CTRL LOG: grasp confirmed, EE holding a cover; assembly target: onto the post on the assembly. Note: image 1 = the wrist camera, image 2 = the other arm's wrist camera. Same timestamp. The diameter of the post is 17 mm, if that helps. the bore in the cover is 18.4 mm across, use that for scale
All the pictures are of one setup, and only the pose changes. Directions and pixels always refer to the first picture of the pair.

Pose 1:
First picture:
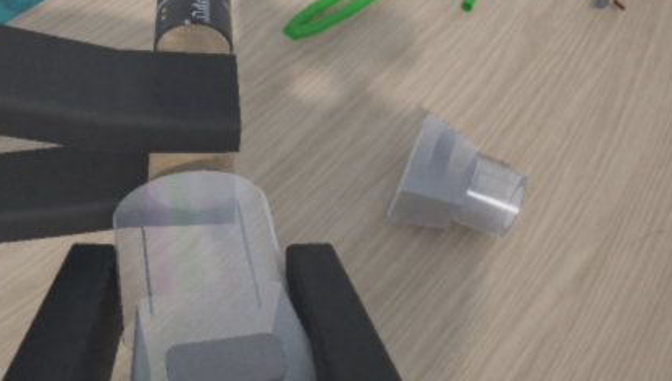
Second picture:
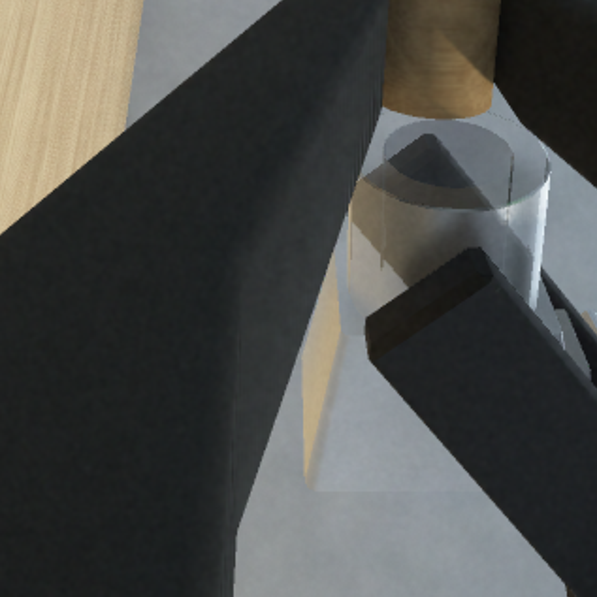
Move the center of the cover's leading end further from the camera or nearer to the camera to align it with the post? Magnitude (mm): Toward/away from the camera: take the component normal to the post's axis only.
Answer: 3.1 mm further

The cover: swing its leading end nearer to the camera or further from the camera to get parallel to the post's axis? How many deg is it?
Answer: 2.9 degrees nearer

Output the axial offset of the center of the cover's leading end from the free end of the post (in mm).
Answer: 8.2

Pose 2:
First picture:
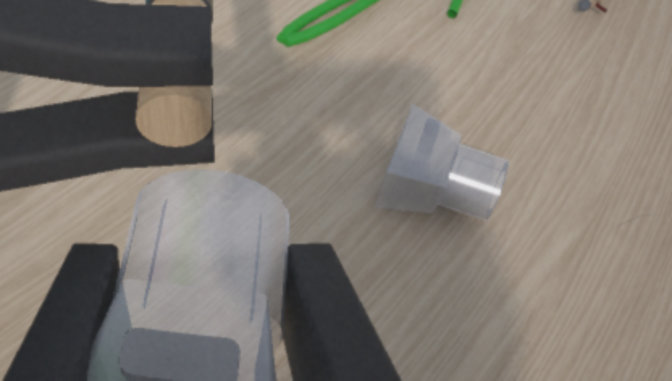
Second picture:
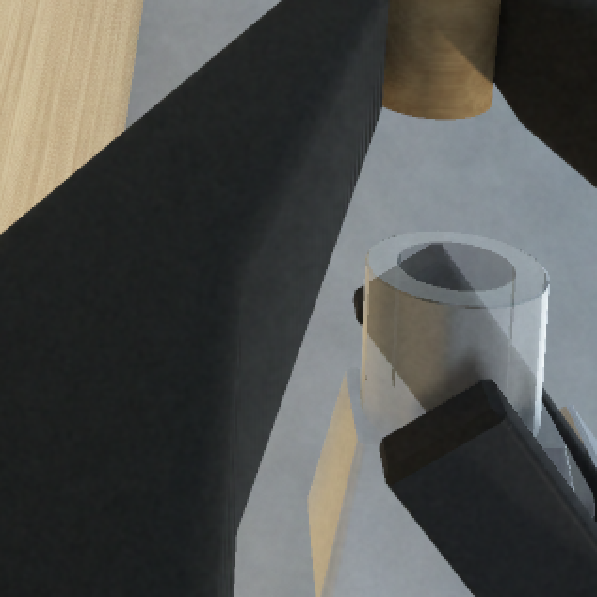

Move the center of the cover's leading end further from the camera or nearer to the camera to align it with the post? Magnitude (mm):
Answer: 7.9 mm further

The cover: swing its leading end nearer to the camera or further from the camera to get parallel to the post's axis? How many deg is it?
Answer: 0.3 degrees further

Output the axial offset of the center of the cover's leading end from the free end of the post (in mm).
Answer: 31.2
